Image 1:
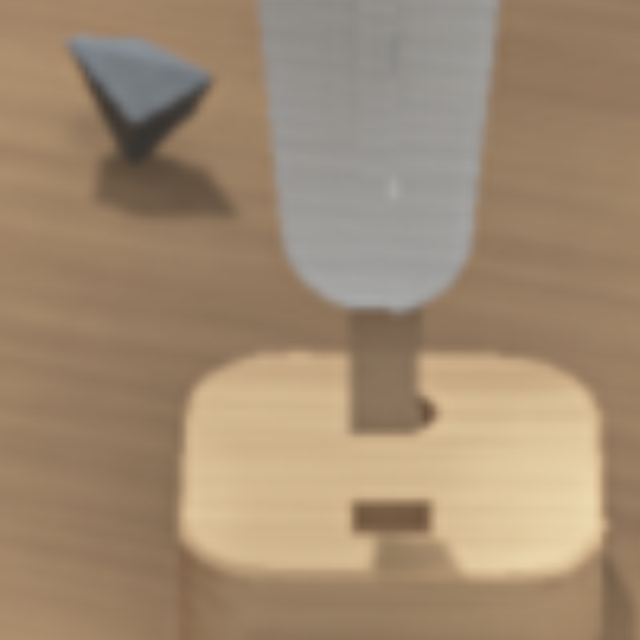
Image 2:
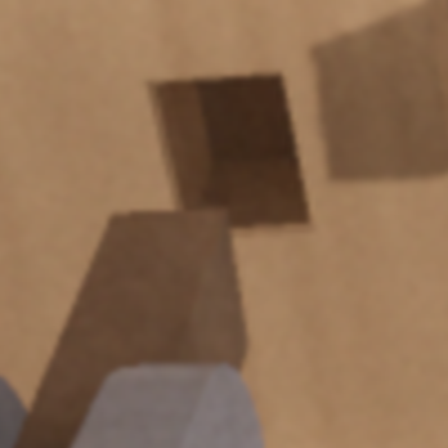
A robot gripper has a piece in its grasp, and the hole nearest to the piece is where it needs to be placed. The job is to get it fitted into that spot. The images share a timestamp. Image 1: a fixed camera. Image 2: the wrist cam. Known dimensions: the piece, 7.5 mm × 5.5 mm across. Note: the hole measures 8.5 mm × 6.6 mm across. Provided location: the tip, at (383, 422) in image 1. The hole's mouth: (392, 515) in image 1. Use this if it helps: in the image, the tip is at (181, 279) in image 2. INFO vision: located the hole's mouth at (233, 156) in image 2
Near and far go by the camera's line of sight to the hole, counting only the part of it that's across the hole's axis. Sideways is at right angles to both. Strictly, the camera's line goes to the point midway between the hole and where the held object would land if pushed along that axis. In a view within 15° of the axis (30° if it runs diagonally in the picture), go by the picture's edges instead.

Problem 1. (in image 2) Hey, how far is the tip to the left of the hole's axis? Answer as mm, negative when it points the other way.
0.3
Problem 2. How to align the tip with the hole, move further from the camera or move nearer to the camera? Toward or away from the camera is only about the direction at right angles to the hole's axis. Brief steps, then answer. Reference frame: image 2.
Image 2: tip at (181, 279), hole at (233, 156)
Image 1: tip at (383, 422), hole at (392, 515)
Let g be the gap along the axis, d the offset away from image 2's camera, and s the offset to the right in image 2
s ≈ -0.3 mm
In image 2 it looks 6.5 mm out along the axis: 0.47 g + 0.89 d = 6.5
In image 1 it looks 10.2 mm out along the axis: 0.85 g + 0.25 d - 0.46 s = 10.2
Solving: g = 11.5 mm, d = 1.2 mm
=> Nearer
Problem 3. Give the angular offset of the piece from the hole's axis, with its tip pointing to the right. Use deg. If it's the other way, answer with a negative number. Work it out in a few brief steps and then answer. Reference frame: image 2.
Tip at (181, 279)
10 mm back along its center line: (143, 383)
If it were straight, that would be at (143, 383)
The difference has a component of 0.0 px to the left
At about 22.53 px/mm, that's 0.0 / 22.53 = 0.0 mm
Its tail end leans asin(0.0 / 10) = 0° that way
=> 0
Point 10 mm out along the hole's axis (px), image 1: (392, 437)
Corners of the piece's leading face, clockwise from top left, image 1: (350, 407), (419, 410), (417, 436), (347, 433)
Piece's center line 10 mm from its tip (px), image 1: (384, 342)
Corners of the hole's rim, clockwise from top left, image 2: (153, 85), (281, 75), (311, 225), (186, 235)
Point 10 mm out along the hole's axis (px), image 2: (201, 246)
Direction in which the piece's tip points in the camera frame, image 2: [-0.01, -0.56, 0.83]
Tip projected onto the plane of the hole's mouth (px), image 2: (219, 175)
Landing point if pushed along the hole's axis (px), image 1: (383, 511)
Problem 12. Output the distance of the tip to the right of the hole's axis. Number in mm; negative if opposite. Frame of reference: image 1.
-1.0
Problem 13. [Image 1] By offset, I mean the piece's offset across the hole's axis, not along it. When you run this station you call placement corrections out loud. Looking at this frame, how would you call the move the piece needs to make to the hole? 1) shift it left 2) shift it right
2
